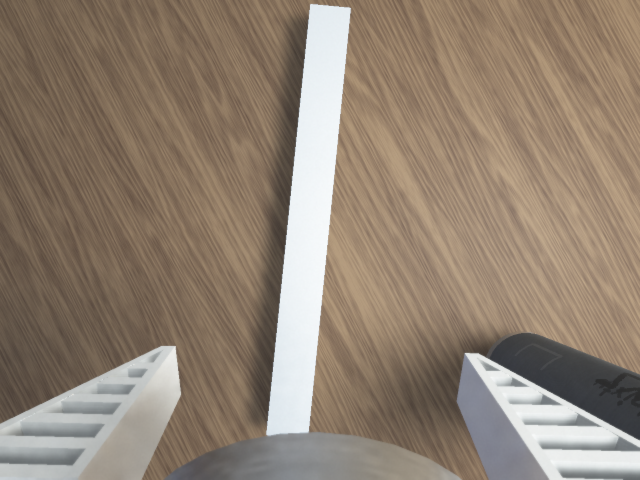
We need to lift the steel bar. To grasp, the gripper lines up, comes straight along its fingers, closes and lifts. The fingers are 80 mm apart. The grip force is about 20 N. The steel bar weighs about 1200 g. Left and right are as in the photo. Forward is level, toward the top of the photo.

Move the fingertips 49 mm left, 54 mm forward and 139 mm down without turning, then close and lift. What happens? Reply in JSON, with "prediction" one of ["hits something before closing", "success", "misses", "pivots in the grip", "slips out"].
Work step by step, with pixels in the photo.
Open fingertips: (186, 220) and (307, 222)
Their height above the table: 8 mm
Way in: a finger hits the steel bar at (310, 242).
Answer: {"prediction": "hits something before closing"}

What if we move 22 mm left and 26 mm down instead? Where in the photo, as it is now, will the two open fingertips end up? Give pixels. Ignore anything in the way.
(145, 346) and (371, 352)

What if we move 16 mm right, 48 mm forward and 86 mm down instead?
(274, 223) and (429, 227)

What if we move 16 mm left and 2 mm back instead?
(122, 376) and (404, 383)

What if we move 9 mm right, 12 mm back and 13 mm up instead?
(194, 438) and (518, 446)
